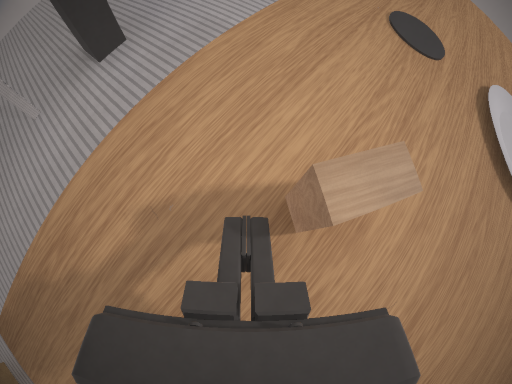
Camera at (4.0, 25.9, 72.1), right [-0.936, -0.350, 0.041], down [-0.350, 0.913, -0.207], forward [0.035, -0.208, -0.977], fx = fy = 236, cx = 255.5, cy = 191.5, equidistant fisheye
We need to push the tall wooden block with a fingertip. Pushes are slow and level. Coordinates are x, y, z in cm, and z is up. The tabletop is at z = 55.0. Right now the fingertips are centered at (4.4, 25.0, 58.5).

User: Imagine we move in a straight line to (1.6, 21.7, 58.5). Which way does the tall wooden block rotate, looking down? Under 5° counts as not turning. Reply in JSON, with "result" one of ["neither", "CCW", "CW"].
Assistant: {"result": "CW"}
